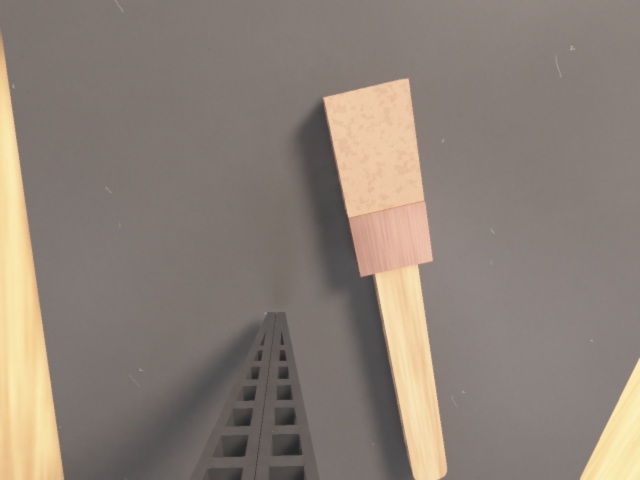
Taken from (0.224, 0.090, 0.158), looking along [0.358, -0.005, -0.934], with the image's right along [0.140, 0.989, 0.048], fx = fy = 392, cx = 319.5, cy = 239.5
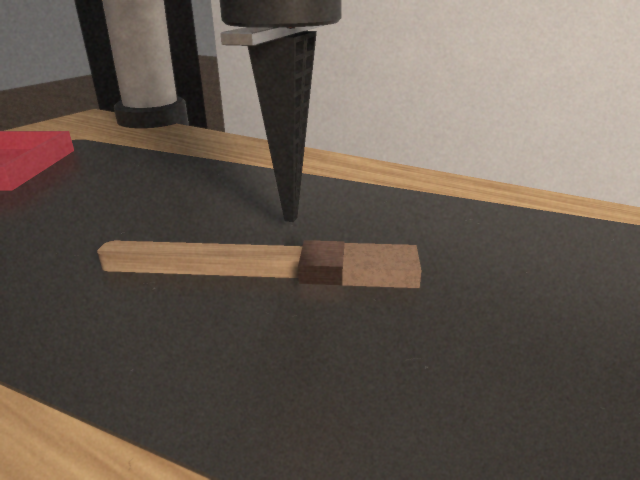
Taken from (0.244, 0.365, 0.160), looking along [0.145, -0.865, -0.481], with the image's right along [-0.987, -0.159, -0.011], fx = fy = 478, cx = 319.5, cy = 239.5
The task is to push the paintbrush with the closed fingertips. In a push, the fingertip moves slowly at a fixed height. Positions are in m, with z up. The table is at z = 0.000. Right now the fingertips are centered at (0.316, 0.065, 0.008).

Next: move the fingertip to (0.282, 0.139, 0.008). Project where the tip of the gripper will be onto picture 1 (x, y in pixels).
(439, 221)

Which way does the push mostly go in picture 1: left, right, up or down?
right

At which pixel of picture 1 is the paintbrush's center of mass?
(398, 293)

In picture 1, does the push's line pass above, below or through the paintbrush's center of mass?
Above it

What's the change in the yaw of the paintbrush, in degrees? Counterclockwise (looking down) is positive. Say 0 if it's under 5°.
-21
